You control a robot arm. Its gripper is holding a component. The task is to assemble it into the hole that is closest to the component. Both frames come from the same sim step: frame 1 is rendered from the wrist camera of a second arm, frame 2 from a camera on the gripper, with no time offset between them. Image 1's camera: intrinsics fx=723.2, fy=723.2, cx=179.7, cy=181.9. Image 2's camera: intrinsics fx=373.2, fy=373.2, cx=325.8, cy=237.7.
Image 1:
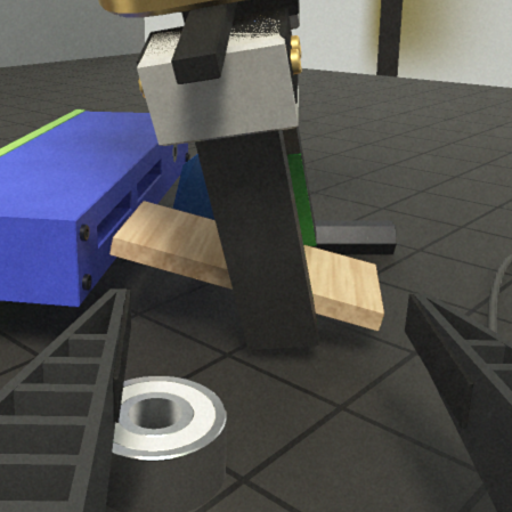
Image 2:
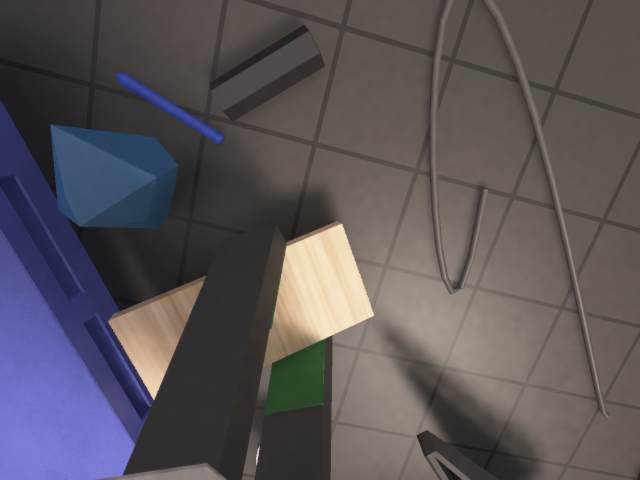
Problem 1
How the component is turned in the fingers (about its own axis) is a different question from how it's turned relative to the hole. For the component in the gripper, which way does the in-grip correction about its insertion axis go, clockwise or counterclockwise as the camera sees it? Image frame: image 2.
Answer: counterclockwise

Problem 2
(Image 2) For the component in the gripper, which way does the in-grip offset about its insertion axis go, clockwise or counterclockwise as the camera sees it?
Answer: clockwise

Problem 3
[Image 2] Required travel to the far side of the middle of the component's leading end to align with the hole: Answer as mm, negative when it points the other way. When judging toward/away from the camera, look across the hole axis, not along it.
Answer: -2.8

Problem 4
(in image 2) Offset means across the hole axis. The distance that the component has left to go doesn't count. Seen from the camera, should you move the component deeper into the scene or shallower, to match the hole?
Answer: Shallower

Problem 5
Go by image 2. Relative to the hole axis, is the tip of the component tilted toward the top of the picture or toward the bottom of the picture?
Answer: Down

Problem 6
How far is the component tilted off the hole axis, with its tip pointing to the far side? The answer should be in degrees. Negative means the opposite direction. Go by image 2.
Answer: -11.6

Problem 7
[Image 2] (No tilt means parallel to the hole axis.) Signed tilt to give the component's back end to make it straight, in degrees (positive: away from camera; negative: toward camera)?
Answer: -11.6°

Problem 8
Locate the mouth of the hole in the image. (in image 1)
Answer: [115, 217]

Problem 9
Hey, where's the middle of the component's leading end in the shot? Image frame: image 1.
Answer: [127, 225]

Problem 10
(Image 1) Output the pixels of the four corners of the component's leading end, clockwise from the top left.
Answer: [143, 200], [140, 215], [109, 254], [112, 237]

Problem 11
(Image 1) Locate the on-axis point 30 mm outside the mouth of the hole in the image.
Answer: [203, 221]

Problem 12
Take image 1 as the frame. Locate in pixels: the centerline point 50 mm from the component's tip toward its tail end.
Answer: [272, 266]

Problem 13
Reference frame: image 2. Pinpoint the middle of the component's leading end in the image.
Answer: [137, 365]

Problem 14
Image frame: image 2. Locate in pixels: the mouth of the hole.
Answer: [120, 368]

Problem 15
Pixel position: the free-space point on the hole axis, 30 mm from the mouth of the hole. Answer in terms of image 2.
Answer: [201, 341]

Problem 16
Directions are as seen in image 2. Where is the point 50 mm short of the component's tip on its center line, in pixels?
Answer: [272, 306]

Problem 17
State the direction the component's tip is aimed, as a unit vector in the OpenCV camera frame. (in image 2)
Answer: [-0.91, 0.38, -0.15]

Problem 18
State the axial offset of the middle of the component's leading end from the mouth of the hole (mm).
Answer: 4.6 mm

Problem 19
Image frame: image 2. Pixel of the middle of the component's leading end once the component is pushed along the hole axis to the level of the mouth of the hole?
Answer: [125, 369]

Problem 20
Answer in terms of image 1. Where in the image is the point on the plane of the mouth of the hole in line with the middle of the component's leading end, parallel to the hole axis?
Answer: [114, 224]

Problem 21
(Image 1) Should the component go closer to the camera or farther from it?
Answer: Farther

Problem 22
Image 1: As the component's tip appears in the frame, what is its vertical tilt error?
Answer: Tip tilted up

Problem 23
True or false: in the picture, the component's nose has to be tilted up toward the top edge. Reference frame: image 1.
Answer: False
